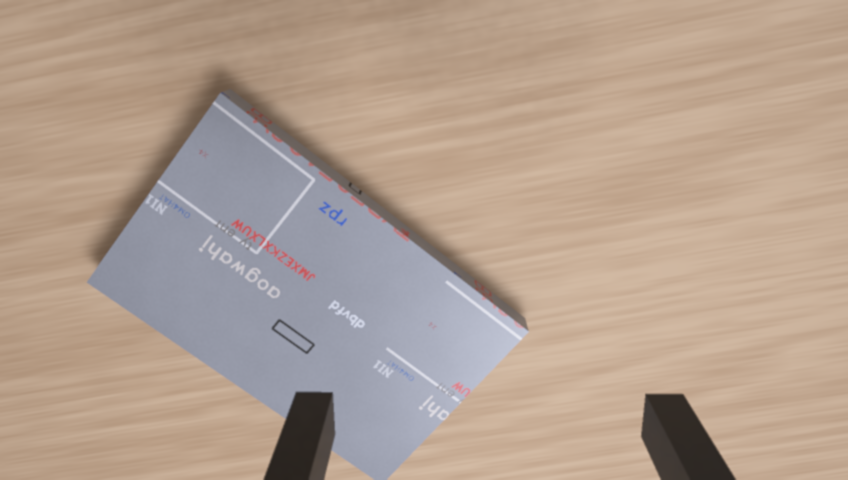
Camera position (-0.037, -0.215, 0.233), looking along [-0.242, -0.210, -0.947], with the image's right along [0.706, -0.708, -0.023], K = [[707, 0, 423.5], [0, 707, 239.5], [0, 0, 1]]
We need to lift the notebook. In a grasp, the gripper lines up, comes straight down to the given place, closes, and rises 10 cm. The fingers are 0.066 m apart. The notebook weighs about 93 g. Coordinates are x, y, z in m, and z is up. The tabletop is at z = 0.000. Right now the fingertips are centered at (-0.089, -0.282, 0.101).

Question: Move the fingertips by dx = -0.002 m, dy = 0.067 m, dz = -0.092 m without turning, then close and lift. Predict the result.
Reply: A finger hits the notebook on the way in.
